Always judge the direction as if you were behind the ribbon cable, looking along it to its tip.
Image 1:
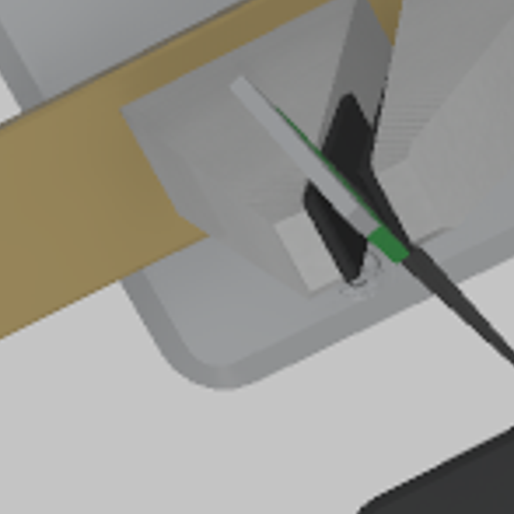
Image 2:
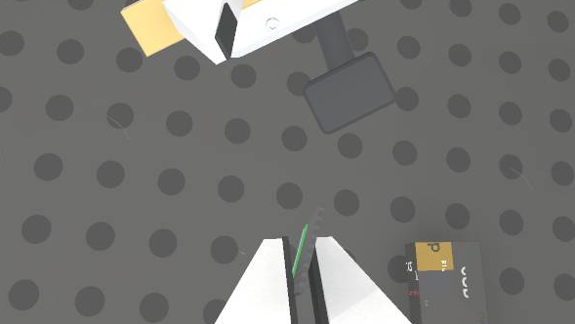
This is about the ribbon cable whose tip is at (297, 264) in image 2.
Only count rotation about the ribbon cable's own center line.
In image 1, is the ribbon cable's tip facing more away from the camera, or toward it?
Toward
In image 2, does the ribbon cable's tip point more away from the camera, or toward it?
Away
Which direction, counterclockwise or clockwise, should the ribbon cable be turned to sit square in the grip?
Counterclockwise
